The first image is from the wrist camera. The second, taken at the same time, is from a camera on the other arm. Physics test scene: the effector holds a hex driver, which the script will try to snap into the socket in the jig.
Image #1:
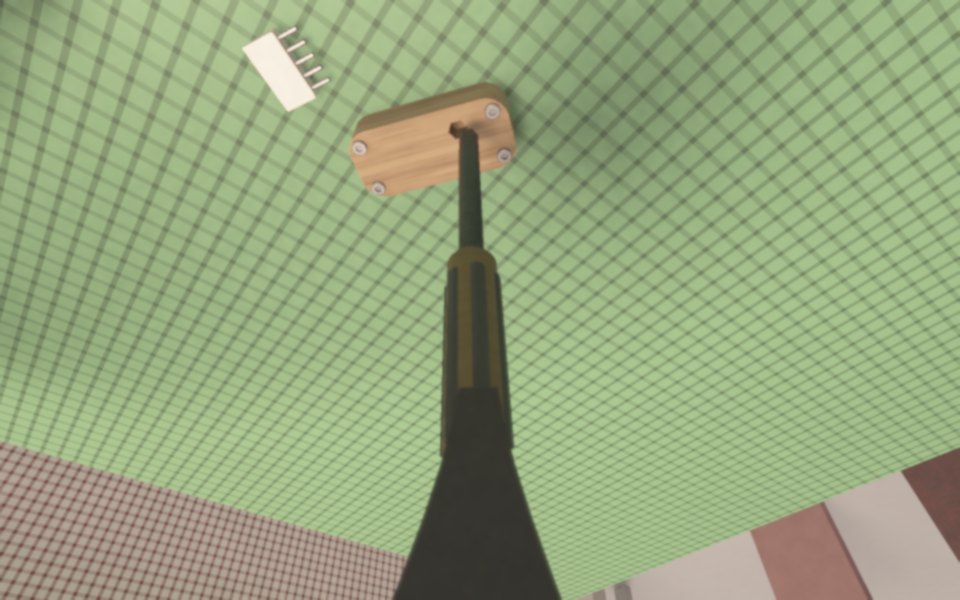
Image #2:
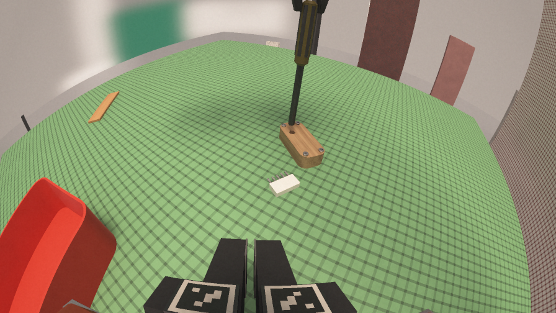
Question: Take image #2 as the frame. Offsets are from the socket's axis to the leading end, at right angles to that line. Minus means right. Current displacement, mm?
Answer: 2.3 mm
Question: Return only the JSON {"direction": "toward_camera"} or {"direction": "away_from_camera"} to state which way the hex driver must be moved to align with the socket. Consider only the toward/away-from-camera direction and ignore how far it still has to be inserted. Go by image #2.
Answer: {"direction": "toward_camera"}
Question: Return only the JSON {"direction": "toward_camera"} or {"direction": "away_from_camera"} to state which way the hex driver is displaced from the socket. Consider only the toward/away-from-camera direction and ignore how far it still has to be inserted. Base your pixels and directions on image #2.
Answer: {"direction": "away_from_camera"}
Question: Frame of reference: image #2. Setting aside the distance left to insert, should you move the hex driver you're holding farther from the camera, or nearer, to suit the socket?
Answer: Nearer
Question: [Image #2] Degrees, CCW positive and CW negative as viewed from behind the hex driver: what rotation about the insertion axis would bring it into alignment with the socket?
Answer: 5.2°
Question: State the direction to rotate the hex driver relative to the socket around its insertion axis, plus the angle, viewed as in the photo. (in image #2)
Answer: counterclockwise, 5.2°
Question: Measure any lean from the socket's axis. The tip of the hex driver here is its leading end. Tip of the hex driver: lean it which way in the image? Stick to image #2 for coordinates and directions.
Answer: Right
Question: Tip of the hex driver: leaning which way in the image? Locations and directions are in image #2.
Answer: Left
